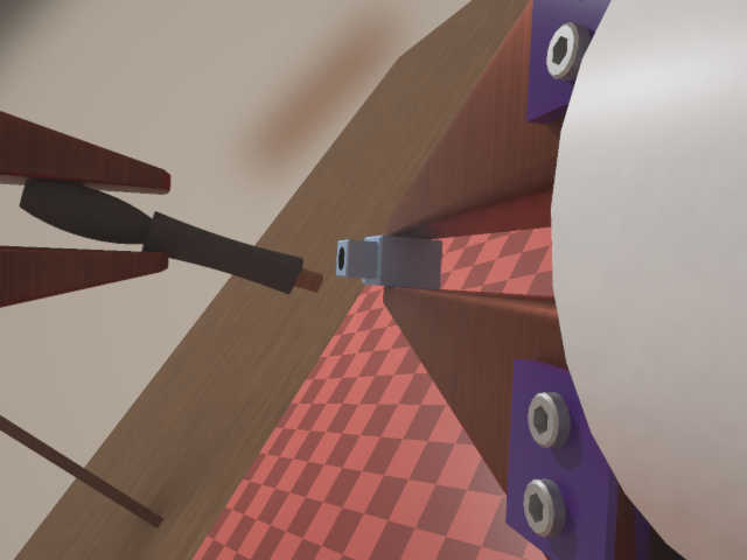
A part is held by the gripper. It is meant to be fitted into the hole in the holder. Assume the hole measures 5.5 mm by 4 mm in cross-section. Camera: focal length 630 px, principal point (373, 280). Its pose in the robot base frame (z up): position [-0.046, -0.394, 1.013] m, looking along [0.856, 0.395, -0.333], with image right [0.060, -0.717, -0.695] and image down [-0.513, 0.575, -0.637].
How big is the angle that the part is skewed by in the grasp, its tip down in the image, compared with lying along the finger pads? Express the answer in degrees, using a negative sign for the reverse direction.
15

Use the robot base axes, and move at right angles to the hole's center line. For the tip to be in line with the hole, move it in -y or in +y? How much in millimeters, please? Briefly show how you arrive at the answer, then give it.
Move down in the image ≈ -6.2 mm, along [-0.51, 0.62, -0.60]
Move away from the camera ≈ -8.2 mm, along [0.78, 0.63, -0.01]
y: -6.2 × 0.62 + -8.2 × 0.63 = -9.0 mm
=> -y, 9.0 mm

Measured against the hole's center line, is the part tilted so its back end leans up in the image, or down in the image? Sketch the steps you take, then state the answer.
Tip at (319, 283)
50 mm back along its center line: (103, 218)
If it were straight, that would be at (93, 271)
The difference has a component of 54.3 px up in the image
At about 4.75 px/mm, that's 54.3 / 4.75 = 11.4 mm
Its back end leans asin(11.4 / 50) = 13° that way, so its tip points down in the image
=> up

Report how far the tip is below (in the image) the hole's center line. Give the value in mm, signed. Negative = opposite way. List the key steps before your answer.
Tip at (319, 283), hole at (341, 258)
Gap along the axis ≈ 2.3 mm
Pushed straight in, it lands at (328, 283)
Its miss has a component of 26.0 px down in the image
Scale that way ≈ 4.21 px/mm
Offset = 26.0 / 4.21 = 6.2 mm
=> 6.2

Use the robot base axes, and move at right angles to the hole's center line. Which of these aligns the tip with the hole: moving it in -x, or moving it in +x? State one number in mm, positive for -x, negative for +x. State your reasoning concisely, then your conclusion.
Move down in the image ≈ -6.2 mm, along [-0.51, 0.62, -0.60]
Move away from the camera ≈ -8.2 mm, along [0.78, 0.63, -0.01]
x: -6.2 × -0.51 + -8.2 × 0.78 = -3.2 mm
=> 3.2

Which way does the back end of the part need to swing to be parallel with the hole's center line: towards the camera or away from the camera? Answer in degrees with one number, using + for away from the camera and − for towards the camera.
1

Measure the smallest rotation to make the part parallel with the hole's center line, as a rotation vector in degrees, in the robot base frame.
[-11, -8, -1]

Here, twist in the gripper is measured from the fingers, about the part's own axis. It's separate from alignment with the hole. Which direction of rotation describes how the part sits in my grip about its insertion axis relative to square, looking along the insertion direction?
Clockwise

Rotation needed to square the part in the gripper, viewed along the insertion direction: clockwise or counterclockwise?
Counterclockwise

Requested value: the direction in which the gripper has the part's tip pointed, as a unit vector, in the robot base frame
[0.26, -0.31, -0.92]

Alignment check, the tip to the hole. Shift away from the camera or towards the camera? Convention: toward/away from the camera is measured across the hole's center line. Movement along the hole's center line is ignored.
towards

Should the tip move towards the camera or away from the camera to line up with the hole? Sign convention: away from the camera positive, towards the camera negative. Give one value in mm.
-8.2

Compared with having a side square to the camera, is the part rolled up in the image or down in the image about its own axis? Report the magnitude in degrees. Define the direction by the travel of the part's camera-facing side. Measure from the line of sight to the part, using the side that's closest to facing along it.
Unclear from this view: somewhere between 3° down and 30° down. I'd look again from closer, or from another side.

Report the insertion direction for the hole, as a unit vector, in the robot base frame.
[0.37, -0.47, -0.80]
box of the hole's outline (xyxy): [338, 246, 344, 270]
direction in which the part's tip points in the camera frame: [0.87, 0.28, 0.40]
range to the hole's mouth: 14.6 cm
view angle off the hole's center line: 70°
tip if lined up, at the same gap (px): (332, 258)
